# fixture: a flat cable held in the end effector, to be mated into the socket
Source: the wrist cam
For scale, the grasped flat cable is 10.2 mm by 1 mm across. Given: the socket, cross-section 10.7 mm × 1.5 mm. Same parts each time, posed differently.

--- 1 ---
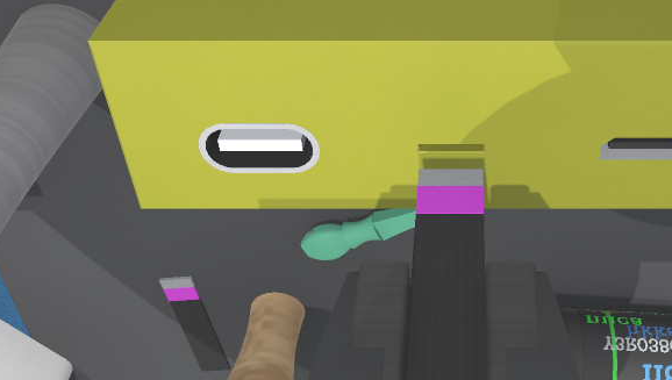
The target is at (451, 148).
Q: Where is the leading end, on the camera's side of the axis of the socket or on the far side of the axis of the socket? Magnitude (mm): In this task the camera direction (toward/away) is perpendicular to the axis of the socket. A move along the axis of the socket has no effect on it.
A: 0.0 mm
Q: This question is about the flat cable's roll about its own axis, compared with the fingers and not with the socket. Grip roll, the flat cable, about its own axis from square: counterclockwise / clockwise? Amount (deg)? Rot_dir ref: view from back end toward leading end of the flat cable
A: 0 deg
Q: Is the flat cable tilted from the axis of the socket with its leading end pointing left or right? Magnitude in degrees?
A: 0 deg
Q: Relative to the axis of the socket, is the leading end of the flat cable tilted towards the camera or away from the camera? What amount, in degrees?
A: 0 deg
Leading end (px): (450, 171)

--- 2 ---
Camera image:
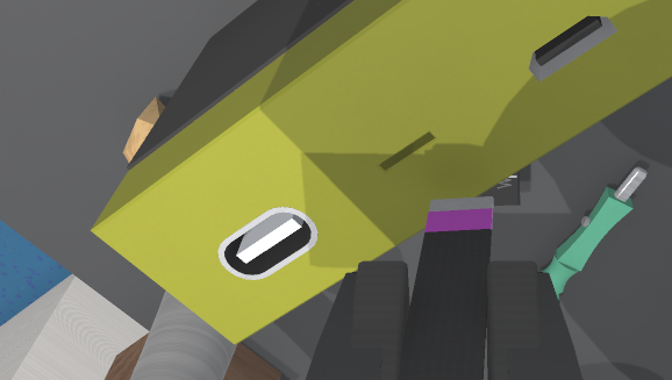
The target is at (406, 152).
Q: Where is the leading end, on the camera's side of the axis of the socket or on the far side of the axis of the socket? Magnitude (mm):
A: 6.8 mm to the far side
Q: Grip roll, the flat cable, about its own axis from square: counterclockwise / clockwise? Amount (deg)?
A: 5 deg counterclockwise
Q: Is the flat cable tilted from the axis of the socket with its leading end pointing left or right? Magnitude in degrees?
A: 3 deg right
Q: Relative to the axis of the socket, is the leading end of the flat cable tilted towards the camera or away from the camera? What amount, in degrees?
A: 8 deg away
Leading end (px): (462, 200)

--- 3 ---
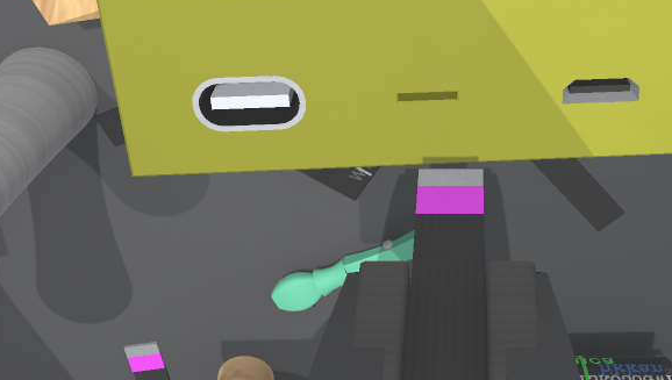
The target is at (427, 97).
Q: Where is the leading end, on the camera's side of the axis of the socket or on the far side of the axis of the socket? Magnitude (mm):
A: 3.6 mm to the far side
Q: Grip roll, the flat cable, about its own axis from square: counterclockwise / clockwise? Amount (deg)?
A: 0 deg
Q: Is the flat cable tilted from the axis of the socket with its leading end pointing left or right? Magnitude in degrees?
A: 5 deg right
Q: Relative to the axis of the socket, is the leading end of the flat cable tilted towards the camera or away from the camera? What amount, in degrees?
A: 11 deg towards
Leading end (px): (450, 171)

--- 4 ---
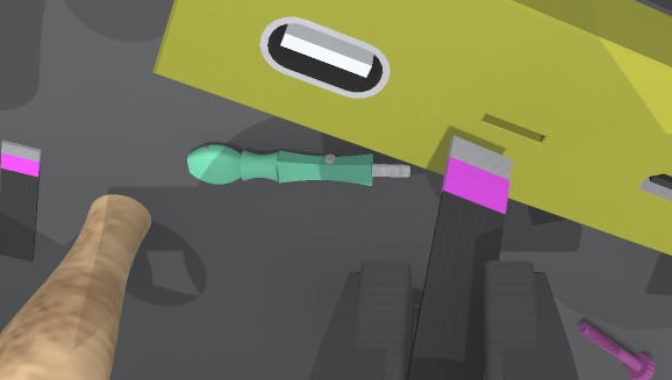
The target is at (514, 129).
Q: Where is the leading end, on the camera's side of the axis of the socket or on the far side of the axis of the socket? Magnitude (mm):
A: 0.6 mm to the camera's side
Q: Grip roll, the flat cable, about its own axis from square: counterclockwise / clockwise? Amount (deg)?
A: 26 deg clockwise
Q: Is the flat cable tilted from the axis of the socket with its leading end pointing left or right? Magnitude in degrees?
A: 9 deg right
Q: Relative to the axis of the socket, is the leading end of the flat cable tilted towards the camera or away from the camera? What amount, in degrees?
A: 14 deg towards
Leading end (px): (482, 149)
